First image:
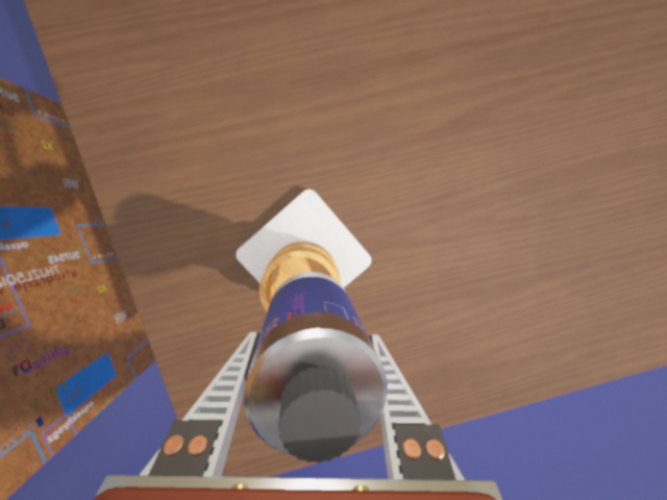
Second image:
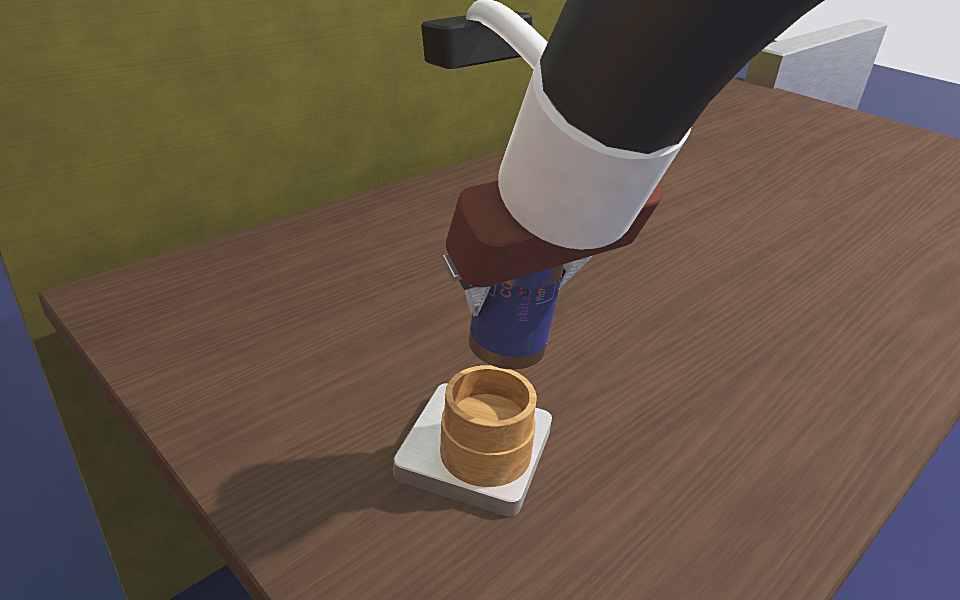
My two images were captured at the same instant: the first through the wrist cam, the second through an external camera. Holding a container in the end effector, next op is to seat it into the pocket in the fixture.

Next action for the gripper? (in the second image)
Swing the container's back end 4° left, pivoting on its leading end. Move the container 7 mm left and 3 mm to the near side. Then push it straight in.
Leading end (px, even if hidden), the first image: (310, 310)
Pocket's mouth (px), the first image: (300, 291)
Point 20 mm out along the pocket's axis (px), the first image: (299, 298)
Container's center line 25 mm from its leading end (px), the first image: (311, 327)
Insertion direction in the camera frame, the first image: [-0.07, -0.13, 0.99]
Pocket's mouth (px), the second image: (491, 393)
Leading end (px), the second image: (506, 346)
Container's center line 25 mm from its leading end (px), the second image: (511, 316)
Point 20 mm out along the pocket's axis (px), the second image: (493, 371)
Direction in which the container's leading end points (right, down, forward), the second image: [-0.12, 0.82, 0.56]
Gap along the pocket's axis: 40 mm
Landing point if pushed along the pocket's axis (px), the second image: (501, 391)
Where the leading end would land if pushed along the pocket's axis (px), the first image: (311, 292)
